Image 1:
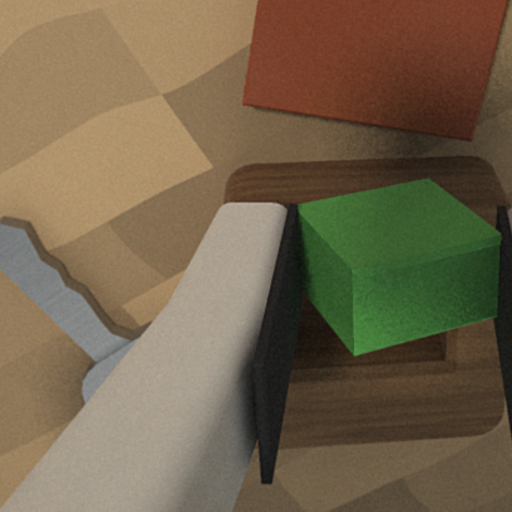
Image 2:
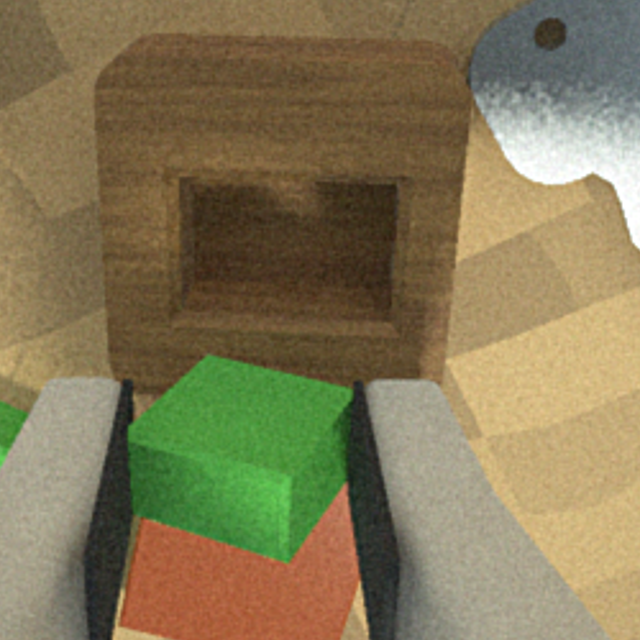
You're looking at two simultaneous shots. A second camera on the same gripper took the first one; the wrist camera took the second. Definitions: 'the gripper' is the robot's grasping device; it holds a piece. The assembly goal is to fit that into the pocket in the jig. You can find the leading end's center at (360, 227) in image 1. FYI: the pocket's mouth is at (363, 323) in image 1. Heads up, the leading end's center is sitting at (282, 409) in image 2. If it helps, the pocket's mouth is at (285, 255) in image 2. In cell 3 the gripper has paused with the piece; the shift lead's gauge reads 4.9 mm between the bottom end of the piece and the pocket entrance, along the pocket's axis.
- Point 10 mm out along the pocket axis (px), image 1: (368, 360)
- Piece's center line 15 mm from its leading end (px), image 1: (407, 272)
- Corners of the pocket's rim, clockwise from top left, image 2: (177, 179), (400, 188), (389, 327), (180, 316)
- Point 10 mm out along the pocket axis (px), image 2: (279, 285)
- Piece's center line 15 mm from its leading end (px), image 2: (230, 468)
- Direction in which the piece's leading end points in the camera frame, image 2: [0.45, -0.43, 0.79]
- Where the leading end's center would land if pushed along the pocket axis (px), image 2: (285, 391)
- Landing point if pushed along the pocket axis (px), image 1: (358, 212)
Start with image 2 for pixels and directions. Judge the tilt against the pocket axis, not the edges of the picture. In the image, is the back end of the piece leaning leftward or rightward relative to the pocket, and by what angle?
Leftward, 20°
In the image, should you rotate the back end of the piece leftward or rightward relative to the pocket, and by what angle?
Rightward, 20°
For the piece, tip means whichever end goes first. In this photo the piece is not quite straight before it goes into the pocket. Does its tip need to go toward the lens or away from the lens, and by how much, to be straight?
Away from the lens, 5°
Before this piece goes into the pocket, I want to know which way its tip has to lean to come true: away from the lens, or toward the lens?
Away from the lens
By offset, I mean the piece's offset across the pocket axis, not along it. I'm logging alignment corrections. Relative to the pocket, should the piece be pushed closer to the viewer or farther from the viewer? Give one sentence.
It should be pushed closer to the viewer.
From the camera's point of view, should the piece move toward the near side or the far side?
Toward the near side.
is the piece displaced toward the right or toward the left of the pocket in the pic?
toward the right
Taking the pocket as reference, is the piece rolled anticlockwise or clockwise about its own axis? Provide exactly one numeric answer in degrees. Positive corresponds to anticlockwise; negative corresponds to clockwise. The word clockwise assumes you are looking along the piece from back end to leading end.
0
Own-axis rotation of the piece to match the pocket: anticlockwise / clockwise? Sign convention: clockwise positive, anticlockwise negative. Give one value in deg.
0
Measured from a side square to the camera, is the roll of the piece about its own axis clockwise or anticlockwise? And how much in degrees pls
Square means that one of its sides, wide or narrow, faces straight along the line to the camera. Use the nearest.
34° anticlockwise
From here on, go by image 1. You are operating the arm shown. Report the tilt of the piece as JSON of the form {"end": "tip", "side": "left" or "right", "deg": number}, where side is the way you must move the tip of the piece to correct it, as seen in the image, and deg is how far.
{"end": "tip", "side": "right", "deg": 20}
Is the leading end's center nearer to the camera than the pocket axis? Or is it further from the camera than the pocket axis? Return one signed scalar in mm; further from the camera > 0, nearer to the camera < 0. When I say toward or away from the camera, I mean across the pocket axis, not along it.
-20
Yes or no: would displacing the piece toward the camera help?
No
